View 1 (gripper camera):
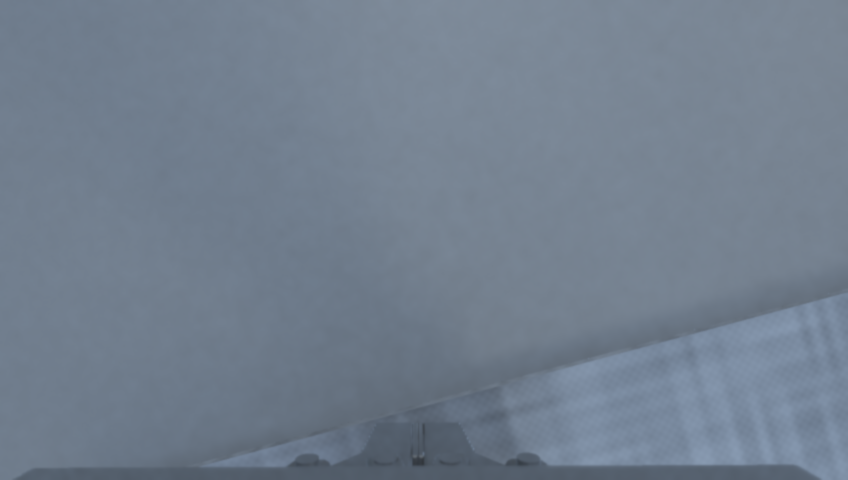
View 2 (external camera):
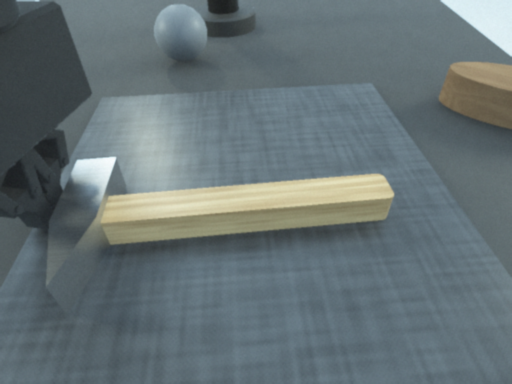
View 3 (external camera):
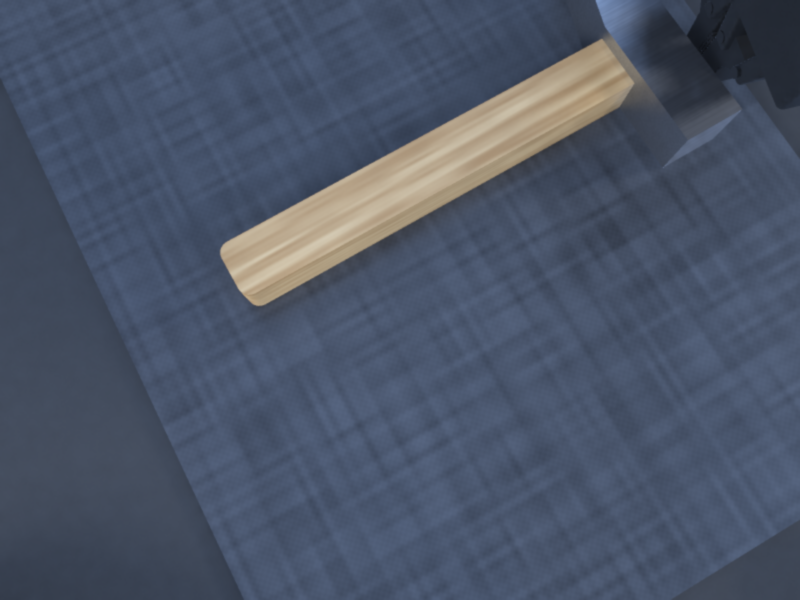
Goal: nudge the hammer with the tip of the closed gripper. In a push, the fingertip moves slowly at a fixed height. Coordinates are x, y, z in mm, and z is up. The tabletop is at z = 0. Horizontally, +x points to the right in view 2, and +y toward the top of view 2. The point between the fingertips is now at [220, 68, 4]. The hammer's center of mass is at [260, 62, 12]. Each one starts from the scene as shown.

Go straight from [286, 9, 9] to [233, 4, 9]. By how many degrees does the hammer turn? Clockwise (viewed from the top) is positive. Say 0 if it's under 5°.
26

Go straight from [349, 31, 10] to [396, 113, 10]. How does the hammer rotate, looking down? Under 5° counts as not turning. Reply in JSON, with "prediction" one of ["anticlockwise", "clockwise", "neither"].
{"prediction": "anticlockwise"}

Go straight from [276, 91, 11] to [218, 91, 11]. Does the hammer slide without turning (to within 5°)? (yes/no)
no

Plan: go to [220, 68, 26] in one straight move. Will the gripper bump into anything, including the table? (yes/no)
no
